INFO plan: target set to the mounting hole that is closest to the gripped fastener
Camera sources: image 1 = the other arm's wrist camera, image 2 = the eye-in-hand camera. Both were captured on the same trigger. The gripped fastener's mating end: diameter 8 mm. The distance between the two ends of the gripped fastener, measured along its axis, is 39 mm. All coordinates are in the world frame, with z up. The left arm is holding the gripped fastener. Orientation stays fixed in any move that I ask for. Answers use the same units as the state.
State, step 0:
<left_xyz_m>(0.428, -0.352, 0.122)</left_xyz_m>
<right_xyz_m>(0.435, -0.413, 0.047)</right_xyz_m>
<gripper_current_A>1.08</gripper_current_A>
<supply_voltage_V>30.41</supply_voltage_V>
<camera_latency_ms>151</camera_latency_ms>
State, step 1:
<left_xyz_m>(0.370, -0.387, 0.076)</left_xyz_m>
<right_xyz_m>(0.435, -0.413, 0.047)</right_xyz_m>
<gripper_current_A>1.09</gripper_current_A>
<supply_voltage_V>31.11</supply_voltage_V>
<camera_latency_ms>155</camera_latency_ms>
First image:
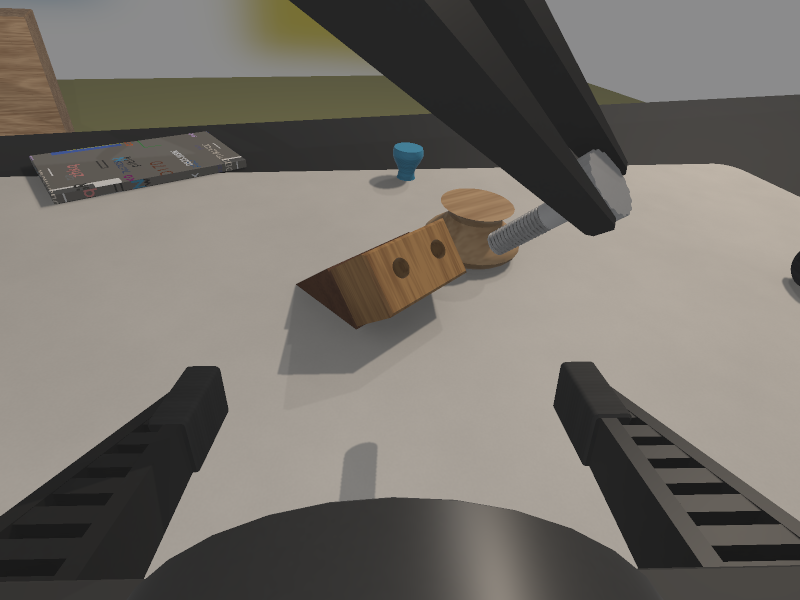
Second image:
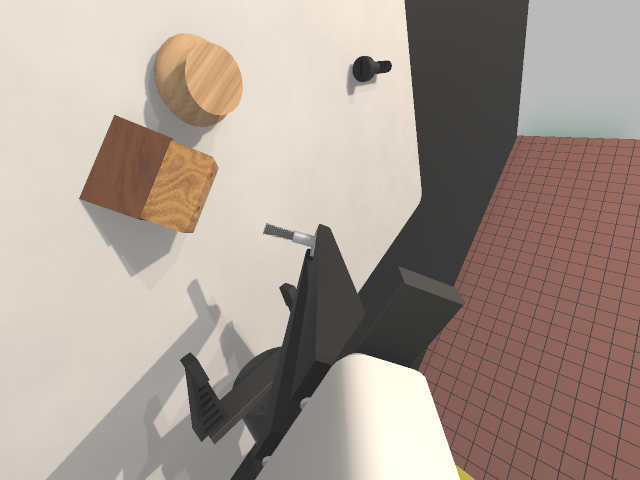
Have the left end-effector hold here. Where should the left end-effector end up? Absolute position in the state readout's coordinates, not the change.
(0.370, -0.387, 0.076)
